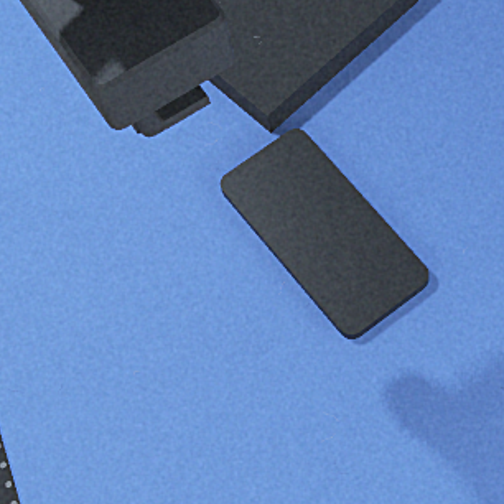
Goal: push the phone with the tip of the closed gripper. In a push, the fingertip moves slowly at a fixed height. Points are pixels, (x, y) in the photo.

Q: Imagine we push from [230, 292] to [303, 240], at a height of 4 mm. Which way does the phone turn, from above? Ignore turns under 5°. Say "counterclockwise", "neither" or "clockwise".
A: neither
